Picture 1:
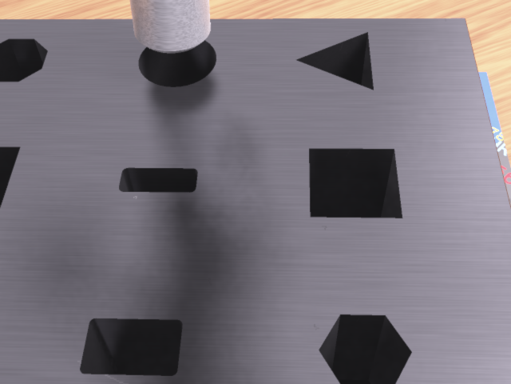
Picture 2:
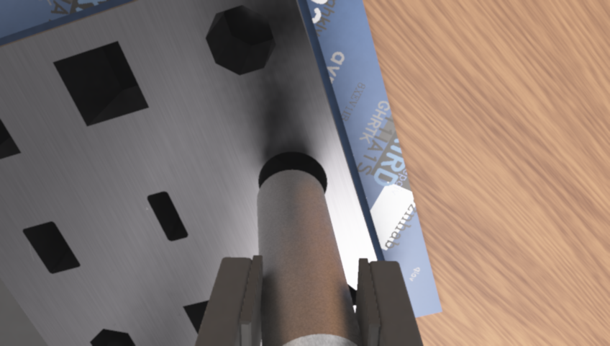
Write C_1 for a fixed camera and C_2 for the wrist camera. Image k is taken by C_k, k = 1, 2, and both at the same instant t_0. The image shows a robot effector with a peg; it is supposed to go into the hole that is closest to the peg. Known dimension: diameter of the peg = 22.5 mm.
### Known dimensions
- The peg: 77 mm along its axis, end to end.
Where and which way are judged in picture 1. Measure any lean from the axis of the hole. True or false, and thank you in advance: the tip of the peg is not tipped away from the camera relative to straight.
True

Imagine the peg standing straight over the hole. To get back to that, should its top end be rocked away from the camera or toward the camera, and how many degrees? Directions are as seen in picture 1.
Toward the camera, 6 degrees.

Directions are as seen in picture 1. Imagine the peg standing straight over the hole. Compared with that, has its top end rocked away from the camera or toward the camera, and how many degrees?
Away from the camera, 6 degrees.

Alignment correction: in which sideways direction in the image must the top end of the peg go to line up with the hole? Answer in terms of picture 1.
Left
